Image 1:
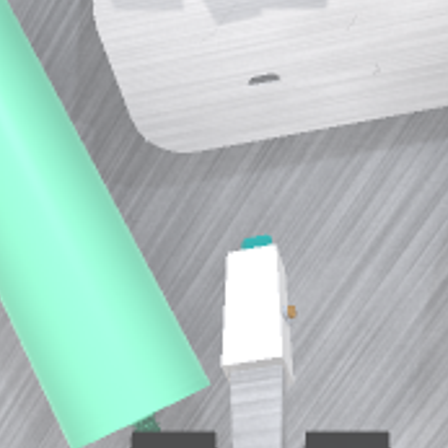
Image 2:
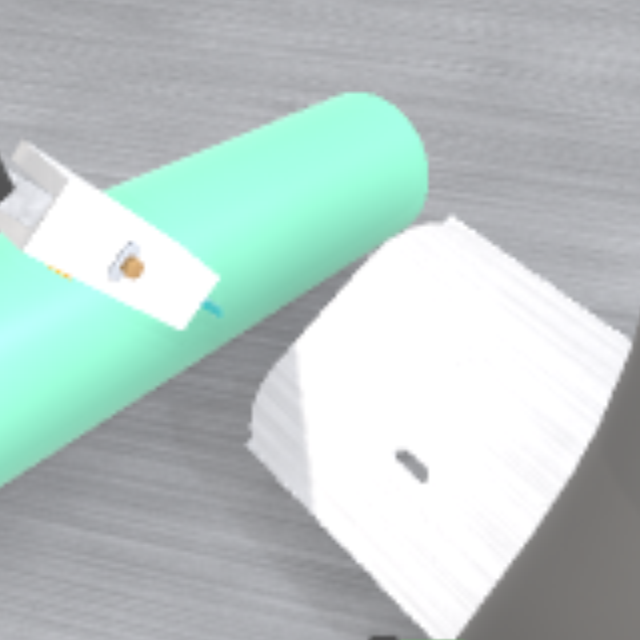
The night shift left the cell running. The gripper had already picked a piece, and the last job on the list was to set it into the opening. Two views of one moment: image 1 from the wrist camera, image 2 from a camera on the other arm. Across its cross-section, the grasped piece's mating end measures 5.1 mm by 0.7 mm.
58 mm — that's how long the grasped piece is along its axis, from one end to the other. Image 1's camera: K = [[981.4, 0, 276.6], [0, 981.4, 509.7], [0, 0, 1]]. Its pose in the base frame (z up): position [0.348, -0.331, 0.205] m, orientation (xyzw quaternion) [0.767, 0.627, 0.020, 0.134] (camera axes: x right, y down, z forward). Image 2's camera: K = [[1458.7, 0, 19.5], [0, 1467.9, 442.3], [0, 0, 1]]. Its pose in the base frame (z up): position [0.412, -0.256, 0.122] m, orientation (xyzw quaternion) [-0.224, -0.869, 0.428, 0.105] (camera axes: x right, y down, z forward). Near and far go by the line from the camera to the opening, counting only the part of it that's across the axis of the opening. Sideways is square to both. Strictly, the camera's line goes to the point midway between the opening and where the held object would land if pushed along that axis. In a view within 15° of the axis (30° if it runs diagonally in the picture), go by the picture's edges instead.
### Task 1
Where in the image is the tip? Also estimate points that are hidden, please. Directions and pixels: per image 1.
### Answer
(256, 237)
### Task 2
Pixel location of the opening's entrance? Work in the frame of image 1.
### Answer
(263, 79)
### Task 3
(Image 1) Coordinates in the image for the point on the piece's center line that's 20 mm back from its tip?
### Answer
(257, 340)
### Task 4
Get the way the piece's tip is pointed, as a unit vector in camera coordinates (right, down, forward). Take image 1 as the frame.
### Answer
[-0.02, -0.89, 0.45]
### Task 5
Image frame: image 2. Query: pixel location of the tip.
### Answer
(211, 304)
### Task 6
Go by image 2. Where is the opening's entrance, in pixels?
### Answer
(411, 464)
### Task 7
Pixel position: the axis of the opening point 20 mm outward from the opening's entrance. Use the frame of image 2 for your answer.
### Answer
(325, 395)
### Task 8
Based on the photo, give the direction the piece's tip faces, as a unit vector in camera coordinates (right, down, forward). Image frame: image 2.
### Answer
[0.71, 0.30, 0.64]
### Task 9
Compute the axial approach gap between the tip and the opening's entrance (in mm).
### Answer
41.1
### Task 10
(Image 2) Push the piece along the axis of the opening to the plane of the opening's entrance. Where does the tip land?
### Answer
(405, 458)
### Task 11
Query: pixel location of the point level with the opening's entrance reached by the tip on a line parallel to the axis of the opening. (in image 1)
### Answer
(257, 81)
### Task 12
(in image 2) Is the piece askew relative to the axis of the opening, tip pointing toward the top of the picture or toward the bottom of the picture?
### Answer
up
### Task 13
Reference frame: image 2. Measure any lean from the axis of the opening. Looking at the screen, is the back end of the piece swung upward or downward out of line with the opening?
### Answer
downward
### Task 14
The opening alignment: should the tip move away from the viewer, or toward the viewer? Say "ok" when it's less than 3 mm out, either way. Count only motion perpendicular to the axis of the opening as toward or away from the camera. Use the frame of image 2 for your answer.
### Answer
ok
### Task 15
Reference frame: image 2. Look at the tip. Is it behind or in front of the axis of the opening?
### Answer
behind
